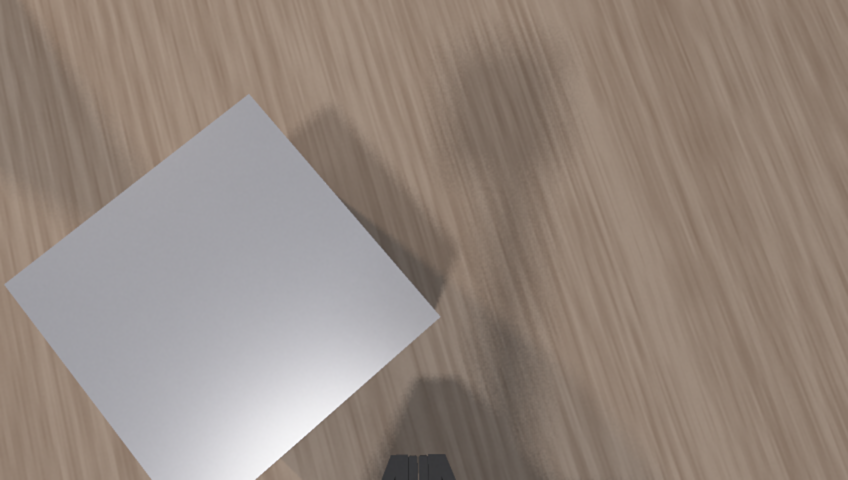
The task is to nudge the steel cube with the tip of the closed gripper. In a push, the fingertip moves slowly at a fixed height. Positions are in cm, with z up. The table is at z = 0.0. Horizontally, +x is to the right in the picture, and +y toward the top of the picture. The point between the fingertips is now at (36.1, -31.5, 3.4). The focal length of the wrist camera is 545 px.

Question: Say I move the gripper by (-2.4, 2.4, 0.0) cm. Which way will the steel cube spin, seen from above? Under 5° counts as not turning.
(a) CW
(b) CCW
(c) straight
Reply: c

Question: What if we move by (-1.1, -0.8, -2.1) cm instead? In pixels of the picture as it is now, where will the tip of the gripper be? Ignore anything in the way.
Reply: (377, 479)

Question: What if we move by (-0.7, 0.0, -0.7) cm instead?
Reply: (389, 462)

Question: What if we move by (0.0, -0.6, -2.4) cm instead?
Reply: (417, 470)

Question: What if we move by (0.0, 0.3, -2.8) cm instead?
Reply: (417, 432)

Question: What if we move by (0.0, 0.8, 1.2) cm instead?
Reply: (418, 447)
